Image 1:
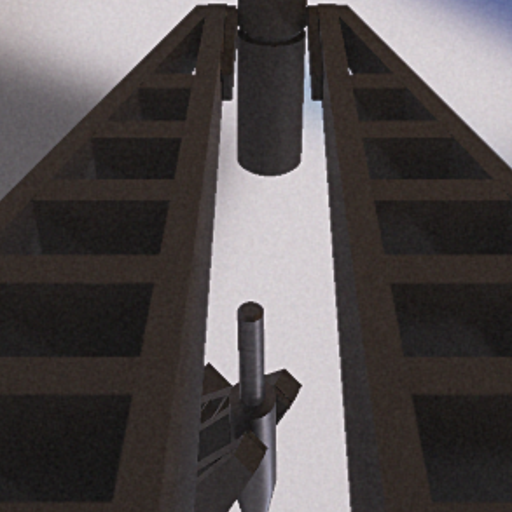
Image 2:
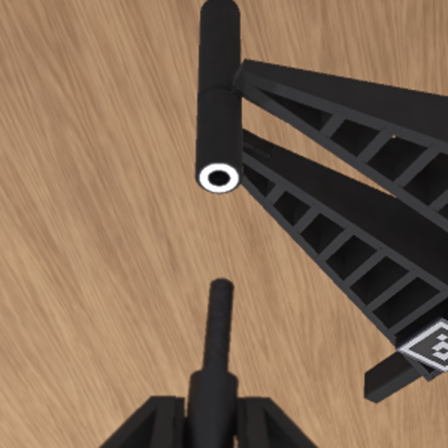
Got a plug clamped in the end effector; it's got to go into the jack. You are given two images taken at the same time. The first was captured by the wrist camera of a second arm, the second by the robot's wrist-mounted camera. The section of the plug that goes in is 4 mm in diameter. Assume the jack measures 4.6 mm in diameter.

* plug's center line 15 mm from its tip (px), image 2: [215, 362]
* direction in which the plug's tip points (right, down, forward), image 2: [0.06, -0.86, 0.51]
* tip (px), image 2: [222, 282]

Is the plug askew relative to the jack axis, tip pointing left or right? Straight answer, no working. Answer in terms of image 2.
right
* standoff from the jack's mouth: 25.4 mm
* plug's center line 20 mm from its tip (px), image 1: [252, 407]
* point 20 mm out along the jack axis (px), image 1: [266, 280]
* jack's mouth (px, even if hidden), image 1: [269, 159]
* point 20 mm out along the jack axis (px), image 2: [218, 264]
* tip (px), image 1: [250, 308]
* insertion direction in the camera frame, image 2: [0.00, -0.86, 0.51]
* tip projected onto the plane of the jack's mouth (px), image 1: [252, 157]
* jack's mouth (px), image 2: [219, 178]
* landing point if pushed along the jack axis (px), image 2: [222, 169]

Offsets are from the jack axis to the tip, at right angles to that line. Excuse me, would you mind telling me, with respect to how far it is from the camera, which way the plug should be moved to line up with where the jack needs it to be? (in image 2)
Farther from the camera

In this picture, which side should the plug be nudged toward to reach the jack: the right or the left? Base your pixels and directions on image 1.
It should be nudged toward the right.

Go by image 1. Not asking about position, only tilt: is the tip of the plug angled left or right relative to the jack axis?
left

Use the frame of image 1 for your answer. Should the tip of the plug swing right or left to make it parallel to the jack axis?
right
